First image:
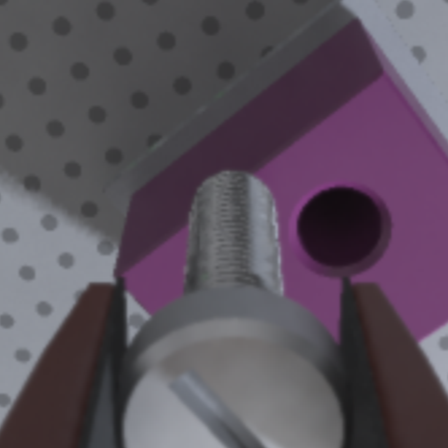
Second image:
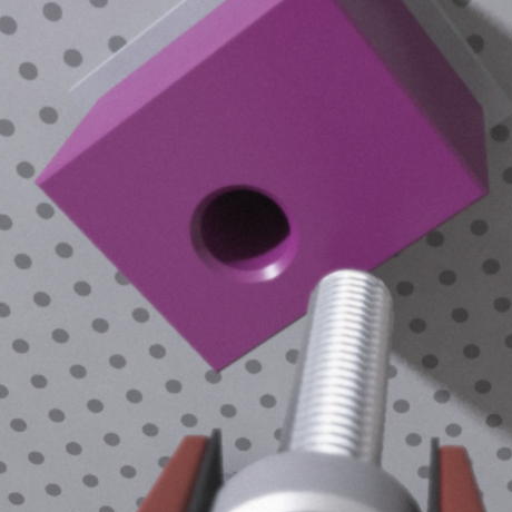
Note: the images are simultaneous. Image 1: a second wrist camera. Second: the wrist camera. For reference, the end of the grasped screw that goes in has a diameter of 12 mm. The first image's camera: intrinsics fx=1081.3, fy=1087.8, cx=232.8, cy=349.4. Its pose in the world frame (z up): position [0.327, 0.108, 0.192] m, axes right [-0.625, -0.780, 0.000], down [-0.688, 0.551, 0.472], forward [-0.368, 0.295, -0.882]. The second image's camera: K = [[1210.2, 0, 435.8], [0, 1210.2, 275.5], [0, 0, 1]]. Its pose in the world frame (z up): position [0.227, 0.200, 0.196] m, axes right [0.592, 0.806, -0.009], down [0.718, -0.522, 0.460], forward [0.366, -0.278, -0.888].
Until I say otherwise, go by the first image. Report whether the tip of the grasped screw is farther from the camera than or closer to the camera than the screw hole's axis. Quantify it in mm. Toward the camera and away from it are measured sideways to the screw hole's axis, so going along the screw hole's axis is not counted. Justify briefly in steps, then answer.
The first image: tip at (233, 209), screw hole at (340, 230)
The second image: tip at (351, 305), screw hole at (244, 234)
Let g be the gap along the axis, d the offset away from the first image's camera, and s the offset to the right in the first image
s ≈ -15.0 mm
In the first image it looks -6.4 mm out along the axis: 0.38 g + 0.92 d + 0.11 s = -6.4
In the second image it looks 4.4 mm out along the axis: 0.45 g - 0.8 d + 0.4 s = 4.4
Solving: g = 8.0 mm, d = -8.5 mm
Answer: 8.5 mm closer
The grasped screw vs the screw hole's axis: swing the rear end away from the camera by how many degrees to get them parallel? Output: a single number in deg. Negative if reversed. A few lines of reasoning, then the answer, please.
Tip at (233, 209)
50 mm back along its center line: (233, 389)
If it were straight, that would be at (233, 389)
The difference has a component of 0.0 px closer to the camera
At about 8.74 px/mm, that's 0.0 / 8.74 = 0.0 mm
Its rear end leans asin(0.0 / 50) = 0° that way
Answer: 0
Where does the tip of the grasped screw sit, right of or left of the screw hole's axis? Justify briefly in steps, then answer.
Tip at (233, 209), screw hole at (340, 230)
Gap along the axis ≈ 7.9 mm
Pushed straight in, it lands at (233, 189)
Its miss has a component of 101.0 px left
Scale that way ≈ 6.75 px/mm
Offset = 101.0 / 6.75 = 15.0 mm
Answer: left
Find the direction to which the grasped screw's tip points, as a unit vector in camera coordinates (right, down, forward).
[0.00, -0.47, 0.88]
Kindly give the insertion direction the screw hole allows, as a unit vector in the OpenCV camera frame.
[0.00, -0.47, 0.88]
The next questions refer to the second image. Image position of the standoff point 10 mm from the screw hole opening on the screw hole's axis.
(233, 266)
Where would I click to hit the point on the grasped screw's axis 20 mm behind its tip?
(340, 382)
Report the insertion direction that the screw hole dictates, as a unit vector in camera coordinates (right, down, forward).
[0.01, -0.46, 0.89]
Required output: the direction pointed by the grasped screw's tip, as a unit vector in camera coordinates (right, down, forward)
[0.01, -0.46, 0.89]
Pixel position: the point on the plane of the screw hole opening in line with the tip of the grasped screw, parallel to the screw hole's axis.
(355, 279)
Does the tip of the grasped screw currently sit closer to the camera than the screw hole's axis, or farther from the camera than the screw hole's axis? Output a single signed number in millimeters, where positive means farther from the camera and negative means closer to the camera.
2.8
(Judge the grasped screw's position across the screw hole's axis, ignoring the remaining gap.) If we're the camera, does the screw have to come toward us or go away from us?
toward us
